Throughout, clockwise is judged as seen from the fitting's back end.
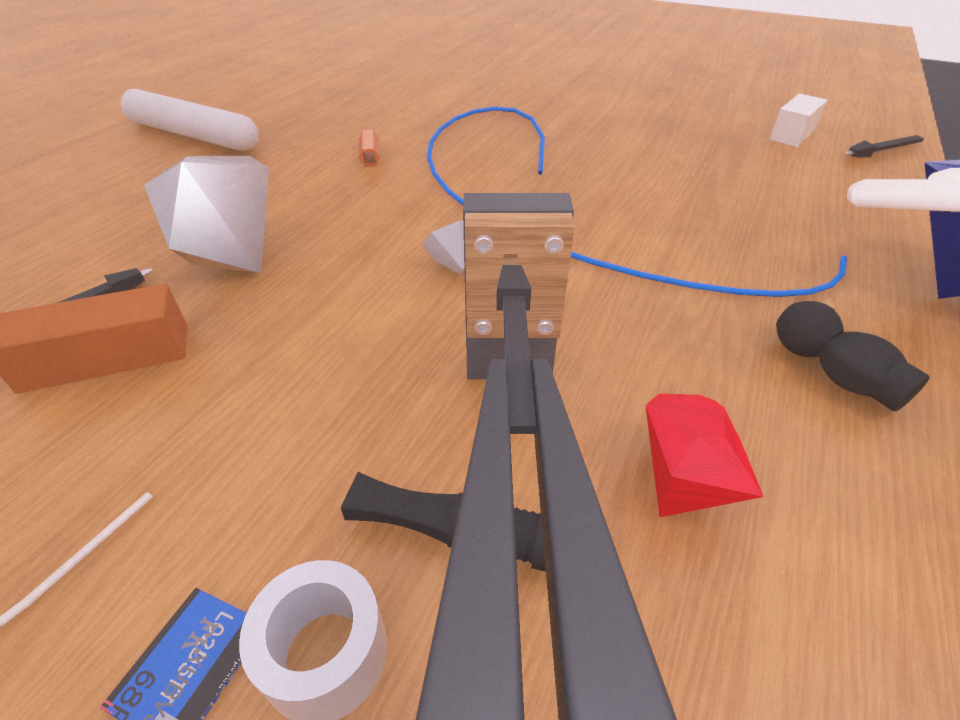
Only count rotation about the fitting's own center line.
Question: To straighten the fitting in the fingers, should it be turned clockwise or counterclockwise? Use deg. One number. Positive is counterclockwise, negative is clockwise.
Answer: 0.0
